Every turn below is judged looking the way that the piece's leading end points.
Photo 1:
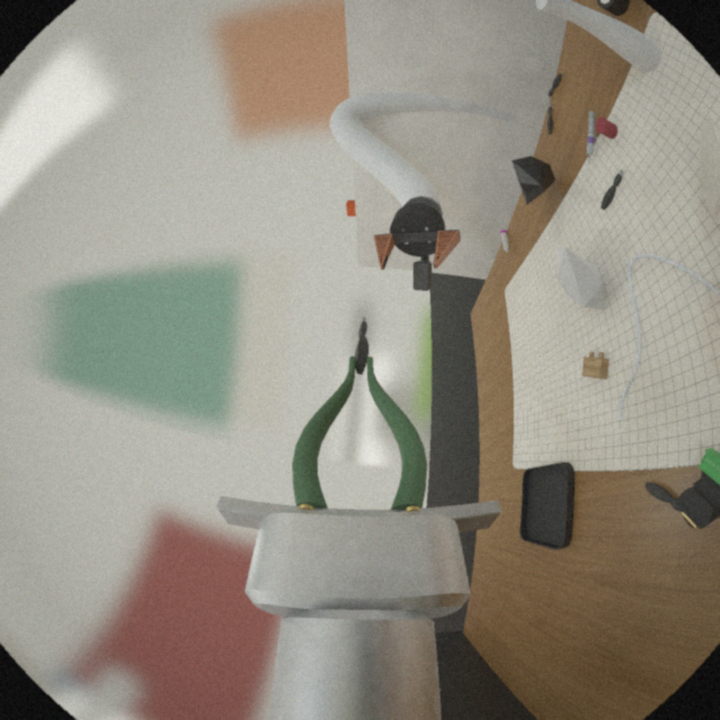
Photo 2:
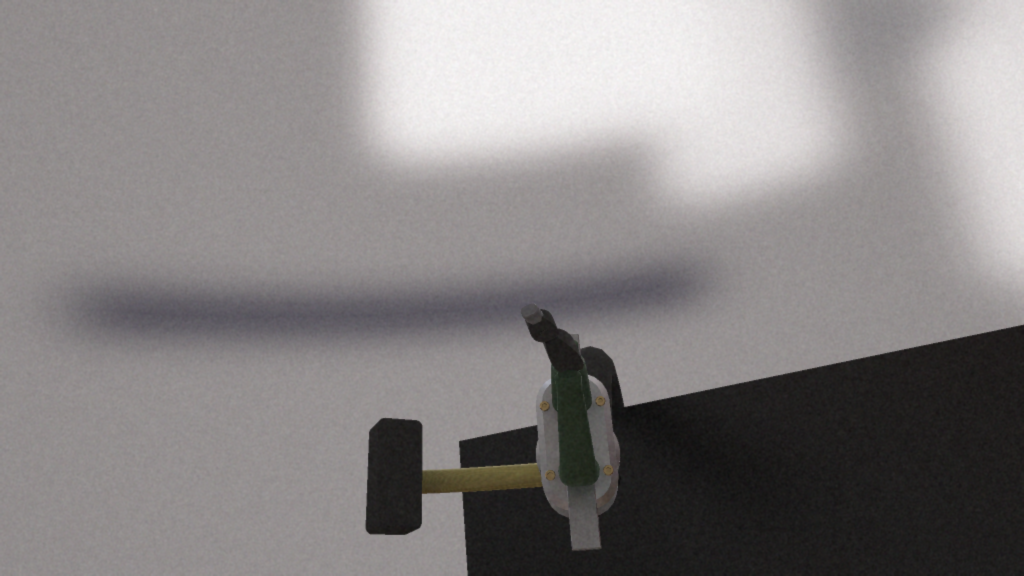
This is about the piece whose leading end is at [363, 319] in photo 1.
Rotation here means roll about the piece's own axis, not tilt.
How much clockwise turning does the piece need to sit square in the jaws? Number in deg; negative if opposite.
-16

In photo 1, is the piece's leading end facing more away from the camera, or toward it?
away
